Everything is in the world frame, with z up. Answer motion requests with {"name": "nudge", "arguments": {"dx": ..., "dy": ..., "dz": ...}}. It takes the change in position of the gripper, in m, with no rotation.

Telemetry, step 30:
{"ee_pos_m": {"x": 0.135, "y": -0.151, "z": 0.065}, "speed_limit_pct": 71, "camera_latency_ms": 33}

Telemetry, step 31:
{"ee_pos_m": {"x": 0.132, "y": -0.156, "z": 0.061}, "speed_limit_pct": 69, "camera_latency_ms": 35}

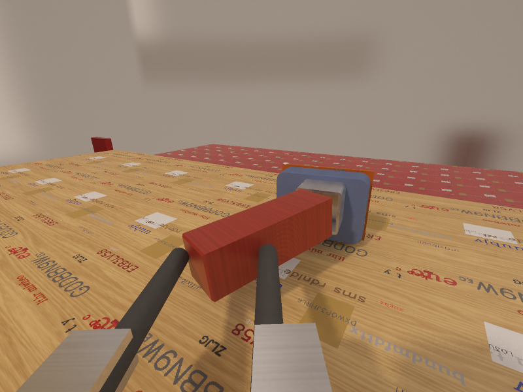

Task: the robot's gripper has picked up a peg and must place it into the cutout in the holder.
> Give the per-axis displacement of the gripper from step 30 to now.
{"x": -0.003, "y": -0.005, "z": -0.004}
